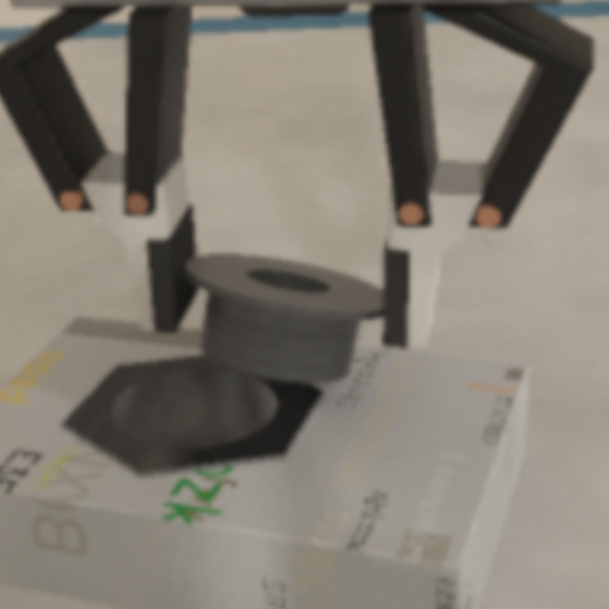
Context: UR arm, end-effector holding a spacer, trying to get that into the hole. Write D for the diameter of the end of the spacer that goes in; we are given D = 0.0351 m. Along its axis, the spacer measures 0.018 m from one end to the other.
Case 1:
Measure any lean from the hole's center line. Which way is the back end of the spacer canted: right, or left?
It's canted right.
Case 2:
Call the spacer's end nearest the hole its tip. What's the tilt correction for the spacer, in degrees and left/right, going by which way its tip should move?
13° right
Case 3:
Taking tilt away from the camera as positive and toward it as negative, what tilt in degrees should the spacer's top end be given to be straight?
-10°
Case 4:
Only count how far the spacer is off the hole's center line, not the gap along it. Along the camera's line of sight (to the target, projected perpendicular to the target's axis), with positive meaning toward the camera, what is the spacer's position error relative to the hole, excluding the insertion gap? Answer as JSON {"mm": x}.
{"mm": -5.8}
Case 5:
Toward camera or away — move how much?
5.8 mm toward the camera.
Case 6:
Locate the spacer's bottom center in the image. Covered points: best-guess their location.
[274, 356]
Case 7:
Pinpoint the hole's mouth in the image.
[193, 406]
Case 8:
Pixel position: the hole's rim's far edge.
[193, 369]
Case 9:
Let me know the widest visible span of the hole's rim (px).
165 px
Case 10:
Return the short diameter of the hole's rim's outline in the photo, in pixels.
78 px
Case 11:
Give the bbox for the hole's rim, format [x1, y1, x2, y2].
[111, 369, 276, 447]
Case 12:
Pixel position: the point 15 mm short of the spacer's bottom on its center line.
[286, 293]
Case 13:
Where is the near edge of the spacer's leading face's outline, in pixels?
[281, 380]
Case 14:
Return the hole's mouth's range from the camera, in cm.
29.7 cm
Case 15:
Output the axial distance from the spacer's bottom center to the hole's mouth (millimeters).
8.7 mm
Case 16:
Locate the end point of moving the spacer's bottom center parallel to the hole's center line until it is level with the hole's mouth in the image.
[275, 390]
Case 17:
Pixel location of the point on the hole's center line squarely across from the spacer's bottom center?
[191, 372]
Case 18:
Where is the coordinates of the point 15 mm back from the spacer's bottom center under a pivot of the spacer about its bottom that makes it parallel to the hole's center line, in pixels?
[272, 296]
